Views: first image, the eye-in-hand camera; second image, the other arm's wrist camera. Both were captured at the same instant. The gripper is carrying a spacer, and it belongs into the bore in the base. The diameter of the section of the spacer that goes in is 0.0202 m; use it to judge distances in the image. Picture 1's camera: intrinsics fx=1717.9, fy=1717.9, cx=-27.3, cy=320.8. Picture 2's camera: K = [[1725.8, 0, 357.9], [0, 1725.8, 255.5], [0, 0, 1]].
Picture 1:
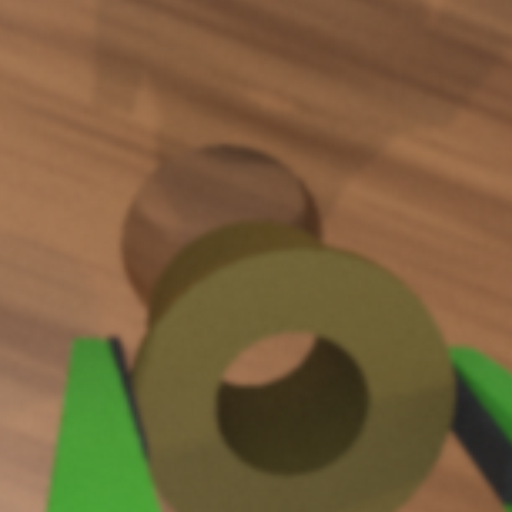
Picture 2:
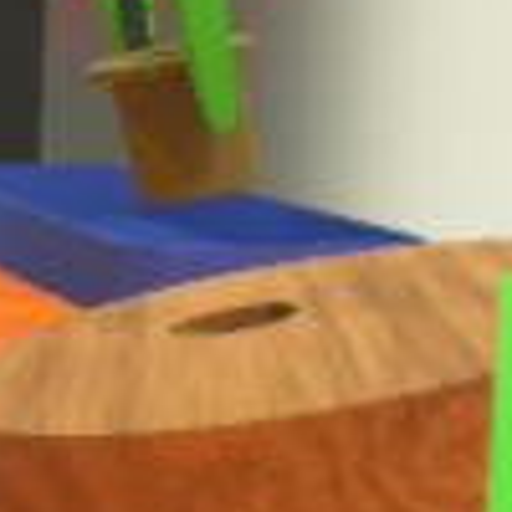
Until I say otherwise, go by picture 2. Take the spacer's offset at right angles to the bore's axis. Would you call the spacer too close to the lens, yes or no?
Yes
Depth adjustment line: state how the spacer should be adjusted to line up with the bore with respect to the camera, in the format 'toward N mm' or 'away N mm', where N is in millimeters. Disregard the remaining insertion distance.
away 1.6 mm
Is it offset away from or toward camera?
Toward
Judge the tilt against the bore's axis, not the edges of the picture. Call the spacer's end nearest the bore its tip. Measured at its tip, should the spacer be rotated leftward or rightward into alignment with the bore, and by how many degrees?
Leftward, 2°
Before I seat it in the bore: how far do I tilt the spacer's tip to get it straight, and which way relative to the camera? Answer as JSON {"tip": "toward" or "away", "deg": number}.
{"tip": "toward", "deg": 3}
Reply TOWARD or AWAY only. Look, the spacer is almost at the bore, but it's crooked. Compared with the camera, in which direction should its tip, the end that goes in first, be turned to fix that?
TOWARD
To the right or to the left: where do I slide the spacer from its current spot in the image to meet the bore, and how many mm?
To the right, 2.0 mm
